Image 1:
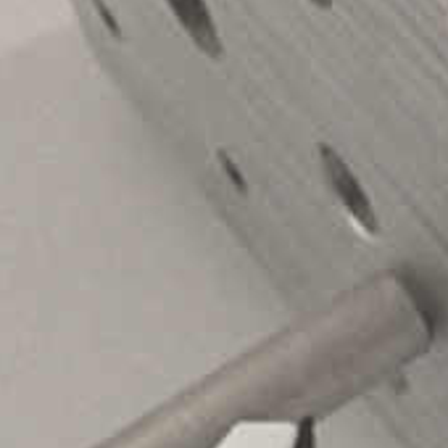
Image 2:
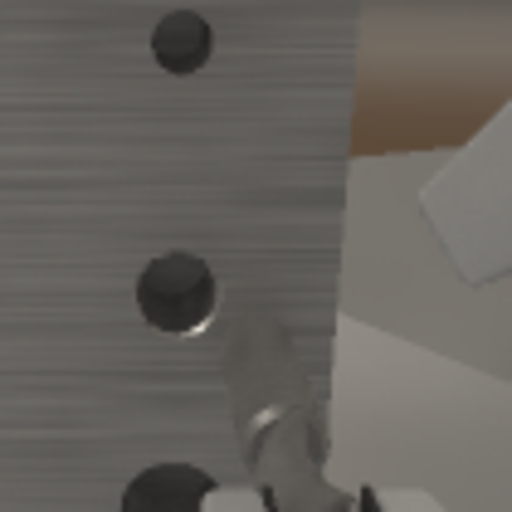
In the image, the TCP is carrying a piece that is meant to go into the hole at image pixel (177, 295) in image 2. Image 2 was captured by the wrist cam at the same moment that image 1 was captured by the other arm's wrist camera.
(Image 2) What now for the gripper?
Move the piece 9.1 mm left and 10.5 mm to the near side. Then push it straight in.

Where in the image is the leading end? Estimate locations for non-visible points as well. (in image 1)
[410, 304]

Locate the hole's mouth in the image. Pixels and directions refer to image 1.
[346, 193]

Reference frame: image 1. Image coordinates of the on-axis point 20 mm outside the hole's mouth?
[189, 288]

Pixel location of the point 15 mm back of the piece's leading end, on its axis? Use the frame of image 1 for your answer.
[297, 377]

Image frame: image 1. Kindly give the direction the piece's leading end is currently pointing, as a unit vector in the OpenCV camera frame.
[0.80, -0.55, 0.22]

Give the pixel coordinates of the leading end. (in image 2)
[255, 348]

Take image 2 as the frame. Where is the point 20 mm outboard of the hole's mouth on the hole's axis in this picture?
[183, 336]

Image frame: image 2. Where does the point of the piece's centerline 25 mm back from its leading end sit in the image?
[273, 409]

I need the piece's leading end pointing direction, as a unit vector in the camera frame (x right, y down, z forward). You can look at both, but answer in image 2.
[0.00, -0.46, 0.89]

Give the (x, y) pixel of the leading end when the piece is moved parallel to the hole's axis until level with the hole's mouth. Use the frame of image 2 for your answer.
[254, 347]

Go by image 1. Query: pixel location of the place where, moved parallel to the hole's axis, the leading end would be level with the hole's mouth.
[412, 303]
